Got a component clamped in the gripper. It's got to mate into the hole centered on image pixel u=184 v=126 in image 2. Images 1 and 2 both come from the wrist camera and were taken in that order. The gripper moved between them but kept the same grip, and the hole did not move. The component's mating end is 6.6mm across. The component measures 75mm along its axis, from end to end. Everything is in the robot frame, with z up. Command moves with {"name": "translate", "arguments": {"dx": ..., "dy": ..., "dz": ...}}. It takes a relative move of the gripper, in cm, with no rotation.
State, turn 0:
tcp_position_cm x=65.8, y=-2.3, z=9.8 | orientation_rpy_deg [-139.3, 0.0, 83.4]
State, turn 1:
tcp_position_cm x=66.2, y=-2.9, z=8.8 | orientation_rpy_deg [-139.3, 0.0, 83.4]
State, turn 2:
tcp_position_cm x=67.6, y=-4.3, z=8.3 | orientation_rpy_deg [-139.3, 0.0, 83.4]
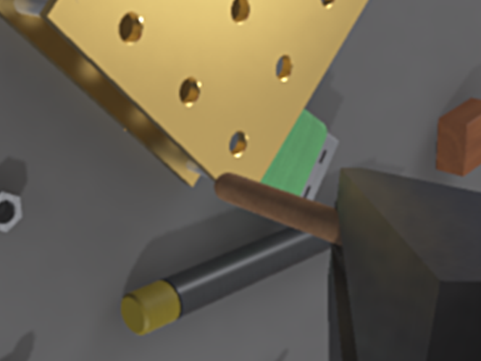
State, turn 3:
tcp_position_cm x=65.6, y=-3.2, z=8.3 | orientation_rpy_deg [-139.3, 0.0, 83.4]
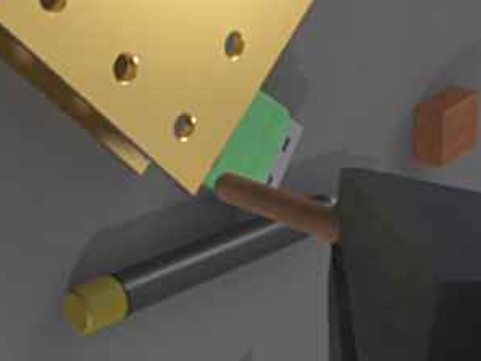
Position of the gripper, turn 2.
x=67.6, y=-4.3, z=8.3
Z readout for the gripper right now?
8.3
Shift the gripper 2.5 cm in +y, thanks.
{"name": "translate", "arguments": {"dx": 0.0, "dy": 2.5, "dz": 0.0}}
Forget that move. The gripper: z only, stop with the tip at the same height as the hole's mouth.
{"name": "translate", "arguments": {"dx": 0.0, "dy": 0.0, "dz": -2.4}}
